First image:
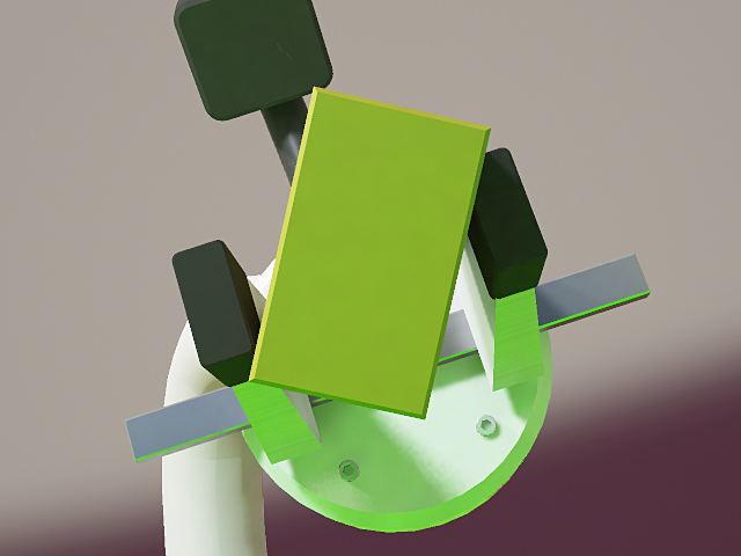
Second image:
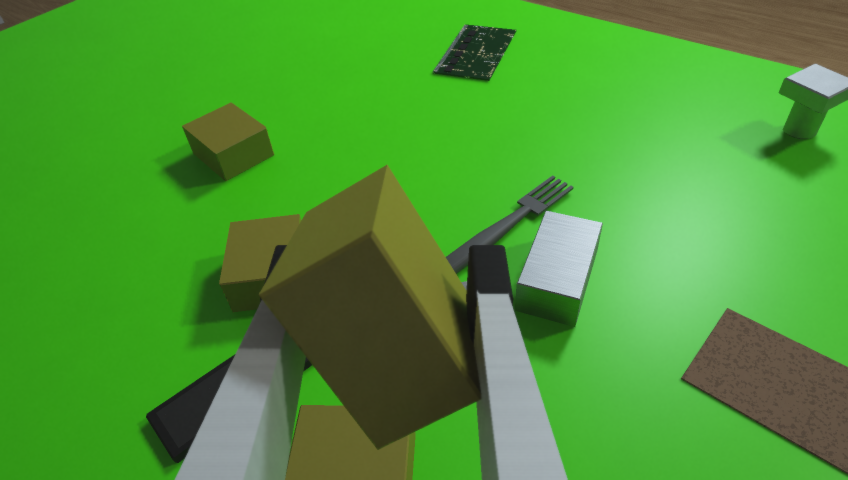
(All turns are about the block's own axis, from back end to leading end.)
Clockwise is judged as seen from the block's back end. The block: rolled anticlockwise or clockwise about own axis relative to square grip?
Anticlockwise
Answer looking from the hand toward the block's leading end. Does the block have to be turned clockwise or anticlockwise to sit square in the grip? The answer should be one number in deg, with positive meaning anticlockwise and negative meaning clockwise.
-31
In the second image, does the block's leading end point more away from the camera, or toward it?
Away
